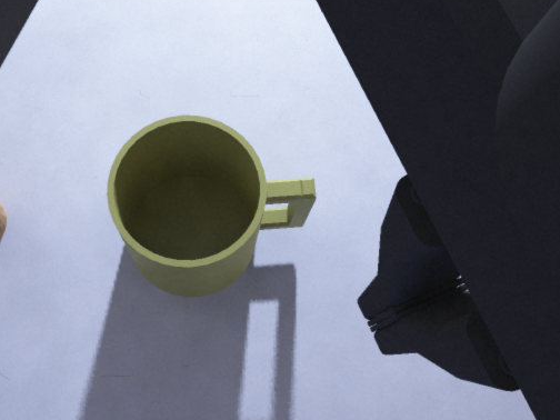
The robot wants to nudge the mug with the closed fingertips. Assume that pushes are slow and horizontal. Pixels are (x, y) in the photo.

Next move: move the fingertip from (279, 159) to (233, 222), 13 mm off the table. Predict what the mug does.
It slides, and turns clockwise by about 20° (seen from above).
